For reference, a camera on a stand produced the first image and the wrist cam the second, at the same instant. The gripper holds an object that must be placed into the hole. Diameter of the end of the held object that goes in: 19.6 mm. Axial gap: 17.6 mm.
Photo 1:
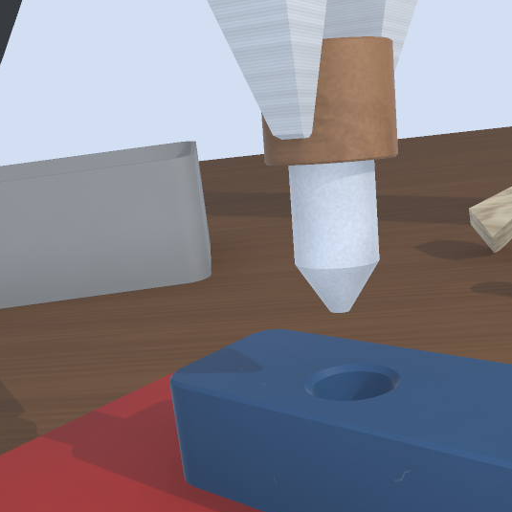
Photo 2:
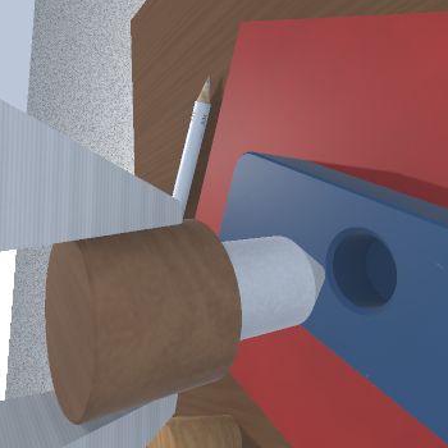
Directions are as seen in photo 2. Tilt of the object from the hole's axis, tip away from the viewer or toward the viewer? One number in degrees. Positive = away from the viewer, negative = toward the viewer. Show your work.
If it were straight, the object would be seen about 41° from end-on
It's seen about 44° from end-on
Its tail end leans 44 - 41 = 3° away from the viewer, so its tip points toward the viewer
Answer: -3

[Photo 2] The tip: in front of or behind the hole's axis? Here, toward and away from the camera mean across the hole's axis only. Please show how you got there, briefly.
Photo 2: tip at [318, 273], hole at [359, 269]
Photo 1: tip at [339, 310], hole at [352, 381]
Let g be the gap along the axis, d the offset away from photo 2's camera, and s the offset downward in photo 2
s ≈ 0.2 mm
In photo 2 it looks 9.6 mm out along the axis: 0.59 g + 0.81 d = 9.6
In photo 1 it looks 16.5 mm out along the axis: 0.93 g - 0.06 d + 0.37 s = 16.5
Solving: g = 17.6 mm, d = -1.0 mm
Answer: in front

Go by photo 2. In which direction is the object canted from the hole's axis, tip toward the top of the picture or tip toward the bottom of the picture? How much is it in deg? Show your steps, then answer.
Tip at [318, 273]
50 mm back along its center line: [126, 308]
If it were straight, that would be at [130, 283]
The difference has a component of 25.5 px toward the bottom of the picture
At about 5.92 px/mm, that's 25.5 / 5.92 = 4.3 mm
Its tail end leans asin(4.3 / 50) = 5° that way, so its tip points toward the top of the picture
Answer: 5° up

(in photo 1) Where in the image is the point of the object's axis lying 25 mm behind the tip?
[333, 204]

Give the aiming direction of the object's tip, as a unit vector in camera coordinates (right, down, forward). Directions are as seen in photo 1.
[0.07, 0.99, 0.13]

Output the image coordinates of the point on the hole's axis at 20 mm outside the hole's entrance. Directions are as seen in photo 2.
[307, 272]

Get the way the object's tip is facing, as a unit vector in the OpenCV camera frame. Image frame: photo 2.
[0.85, 0.05, 0.53]

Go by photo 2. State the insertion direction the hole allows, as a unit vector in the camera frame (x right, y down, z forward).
[0.83, 0.14, 0.54]

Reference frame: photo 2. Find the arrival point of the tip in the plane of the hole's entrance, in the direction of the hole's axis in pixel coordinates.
[362, 270]

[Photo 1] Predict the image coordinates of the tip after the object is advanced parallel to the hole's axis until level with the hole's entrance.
[347, 381]
